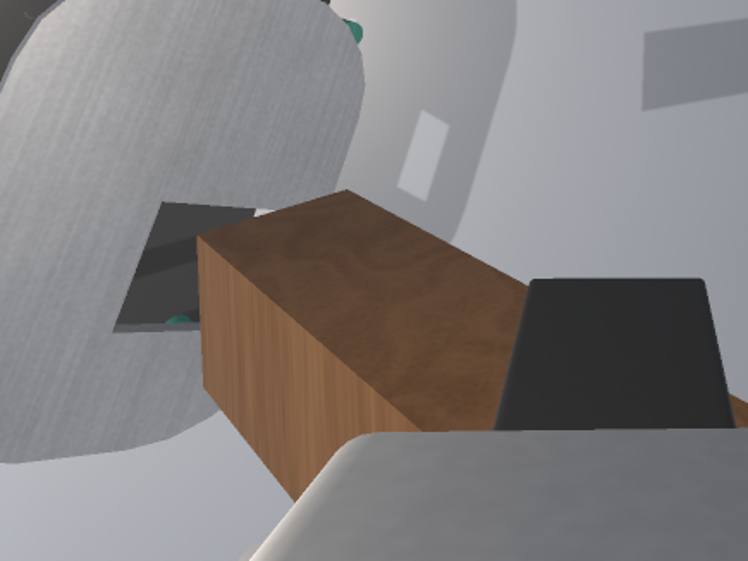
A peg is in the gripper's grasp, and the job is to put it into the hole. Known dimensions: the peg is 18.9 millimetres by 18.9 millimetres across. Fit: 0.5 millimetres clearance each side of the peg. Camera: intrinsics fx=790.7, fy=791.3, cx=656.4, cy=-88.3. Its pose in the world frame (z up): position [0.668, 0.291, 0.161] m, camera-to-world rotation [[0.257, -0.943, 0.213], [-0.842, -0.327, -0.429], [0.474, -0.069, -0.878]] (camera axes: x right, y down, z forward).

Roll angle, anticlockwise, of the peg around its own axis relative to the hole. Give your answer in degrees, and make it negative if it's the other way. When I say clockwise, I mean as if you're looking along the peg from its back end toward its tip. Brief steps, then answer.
Across its tip, its midline runs from (199, 311) to (349, 256)
Matched to the hole, that would run from (204, 280) to (346, 282)
So it's rolled about 22° anticlockwise
So: 22
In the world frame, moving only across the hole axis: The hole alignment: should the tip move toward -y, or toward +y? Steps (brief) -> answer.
Move to the right ≈ 1.3 mm, along [0.37, -0.88, -0.29]
Move toward the bottom of the picture ≈ 12.0 mm, along [-0.93, -0.35, -0.12]
y: 1.3 × -0.88 + 12.0 × -0.35 = -5.3 mm
So: -y
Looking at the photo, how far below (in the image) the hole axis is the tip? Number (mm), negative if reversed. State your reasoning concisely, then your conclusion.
Tip at (279, 281), hole at (203, 267)
Gap along the axis ≈ 37.3 mm
Pushed straight in, it lands at (192, 198)
Its miss has a component of 71.4 px toward the top of the picture
Scale that way ≈ 5.95 px/mm
Offset = 71.4 / 5.95 = 12.0 mm
So: -12.0
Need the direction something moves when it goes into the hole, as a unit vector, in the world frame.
[0.00, 0.32, -0.95]
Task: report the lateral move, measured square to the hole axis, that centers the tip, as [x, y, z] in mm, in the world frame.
[-10.7, -5.3, -1.8]
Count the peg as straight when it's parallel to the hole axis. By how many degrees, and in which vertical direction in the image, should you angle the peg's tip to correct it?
2° up
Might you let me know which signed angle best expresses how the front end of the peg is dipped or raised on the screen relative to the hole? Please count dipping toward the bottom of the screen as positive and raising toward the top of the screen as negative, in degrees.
+2°
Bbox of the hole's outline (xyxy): [111, 201, 283, 333]
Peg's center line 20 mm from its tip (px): (349, 339)
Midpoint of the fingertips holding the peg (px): (614, 494)
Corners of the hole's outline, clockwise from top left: (161, 201), (283, 210), (241, 329), (111, 333)
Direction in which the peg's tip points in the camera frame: [-0.73, 0.00, 0.69]
